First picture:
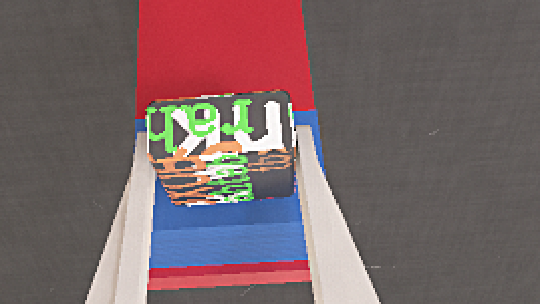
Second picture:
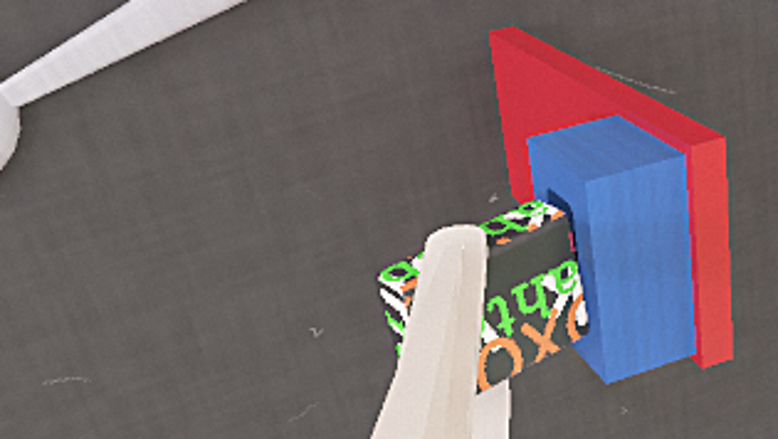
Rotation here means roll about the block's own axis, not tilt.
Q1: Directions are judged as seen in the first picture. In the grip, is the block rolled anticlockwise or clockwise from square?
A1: Anticlockwise
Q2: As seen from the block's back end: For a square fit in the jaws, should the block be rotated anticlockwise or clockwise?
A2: Clockwise
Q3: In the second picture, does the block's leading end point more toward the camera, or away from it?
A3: Away
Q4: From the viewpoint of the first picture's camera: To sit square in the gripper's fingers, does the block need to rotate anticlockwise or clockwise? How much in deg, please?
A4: Clockwise, 1.6°
